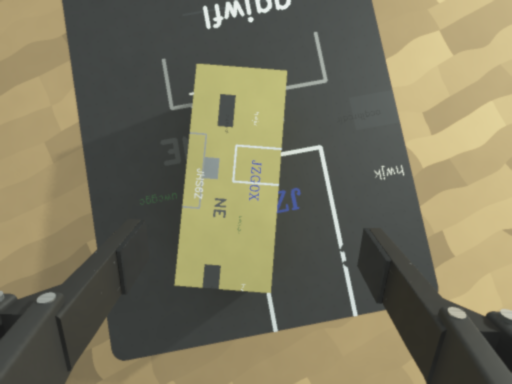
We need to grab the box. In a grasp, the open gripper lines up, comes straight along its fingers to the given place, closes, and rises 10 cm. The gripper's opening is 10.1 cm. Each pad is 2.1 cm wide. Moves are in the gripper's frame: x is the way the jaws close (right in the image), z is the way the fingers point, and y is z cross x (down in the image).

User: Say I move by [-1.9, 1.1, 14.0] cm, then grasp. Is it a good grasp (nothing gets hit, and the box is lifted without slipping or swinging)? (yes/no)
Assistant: yes

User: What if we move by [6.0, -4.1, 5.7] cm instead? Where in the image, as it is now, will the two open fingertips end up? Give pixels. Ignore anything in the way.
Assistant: [274, 136] and [441, 142]

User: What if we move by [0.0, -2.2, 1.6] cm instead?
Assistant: [155, 185] and [356, 192]

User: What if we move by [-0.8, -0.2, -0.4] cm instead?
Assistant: [127, 238] and [345, 246]

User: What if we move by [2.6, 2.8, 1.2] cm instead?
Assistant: [207, 277] and [393, 283]

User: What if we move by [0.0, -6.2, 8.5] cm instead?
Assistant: [183, 94] and [335, 99]

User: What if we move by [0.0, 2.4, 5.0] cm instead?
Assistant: [176, 234] and [331, 240]

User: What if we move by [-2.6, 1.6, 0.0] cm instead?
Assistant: [97, 265] and [302, 273]

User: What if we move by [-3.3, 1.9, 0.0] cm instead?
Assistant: [85, 271] and [288, 278]
